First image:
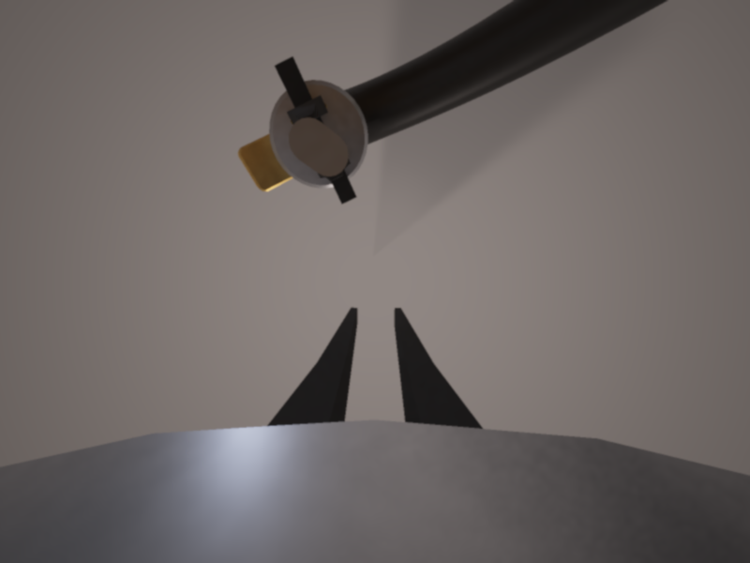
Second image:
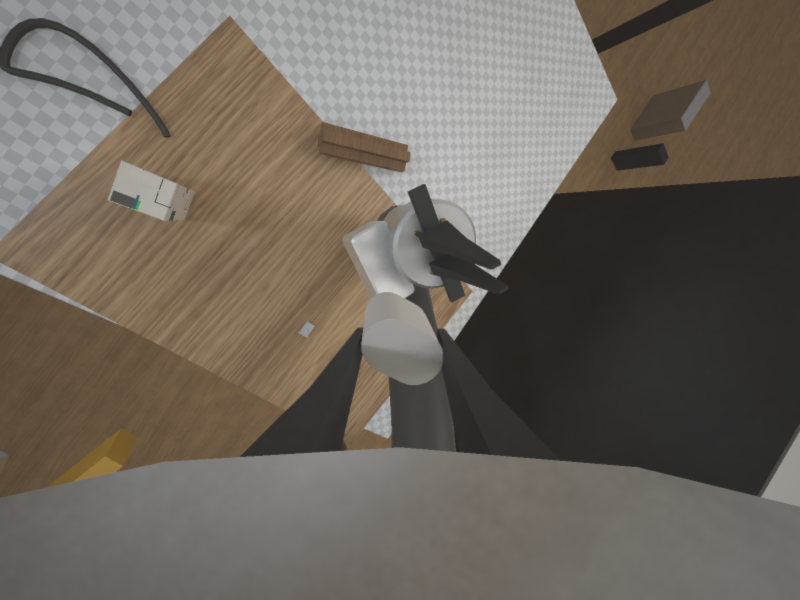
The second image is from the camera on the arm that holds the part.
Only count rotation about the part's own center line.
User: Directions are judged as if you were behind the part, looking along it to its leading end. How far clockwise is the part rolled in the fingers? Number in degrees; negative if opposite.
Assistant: 30
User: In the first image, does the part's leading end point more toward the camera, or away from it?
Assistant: Toward
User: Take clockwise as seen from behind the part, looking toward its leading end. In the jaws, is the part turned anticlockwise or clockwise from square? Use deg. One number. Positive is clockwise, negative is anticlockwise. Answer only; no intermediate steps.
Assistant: 30
